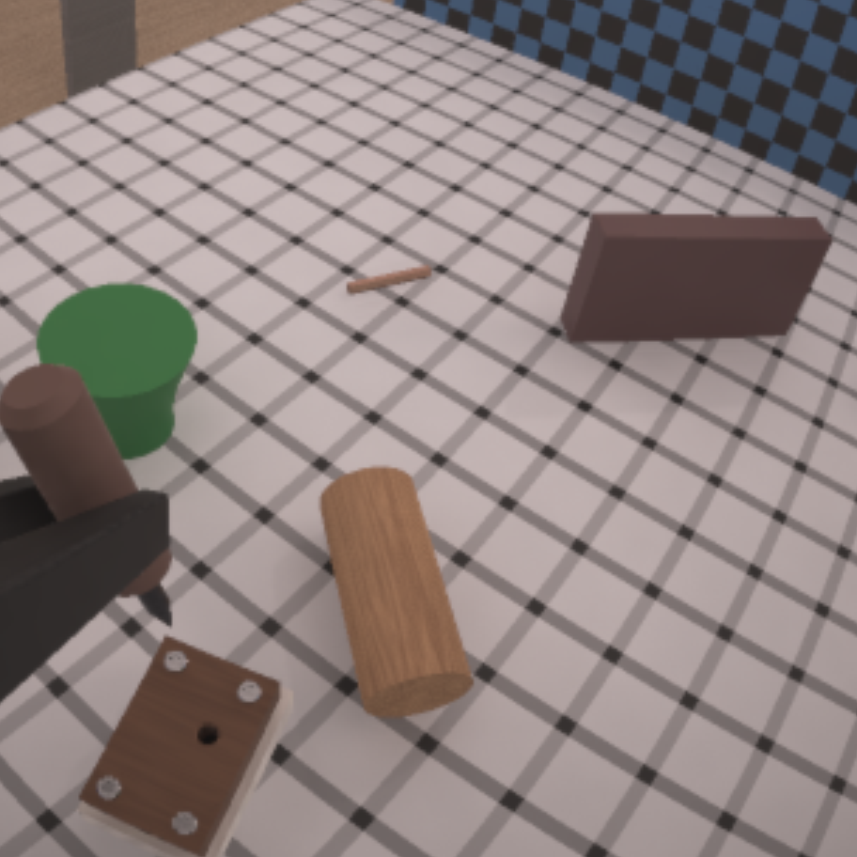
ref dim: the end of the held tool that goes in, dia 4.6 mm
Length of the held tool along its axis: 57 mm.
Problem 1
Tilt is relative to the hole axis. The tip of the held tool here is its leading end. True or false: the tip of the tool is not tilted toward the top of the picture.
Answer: True
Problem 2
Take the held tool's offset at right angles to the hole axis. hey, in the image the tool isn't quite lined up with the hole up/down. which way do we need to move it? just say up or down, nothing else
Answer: down
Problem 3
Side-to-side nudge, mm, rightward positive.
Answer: 1.5 mm
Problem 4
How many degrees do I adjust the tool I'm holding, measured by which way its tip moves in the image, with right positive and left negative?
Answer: -13°
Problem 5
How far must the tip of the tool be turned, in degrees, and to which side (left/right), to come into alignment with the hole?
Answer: 13 degrees, left
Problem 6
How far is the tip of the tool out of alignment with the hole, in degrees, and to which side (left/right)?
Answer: 13 degrees, right
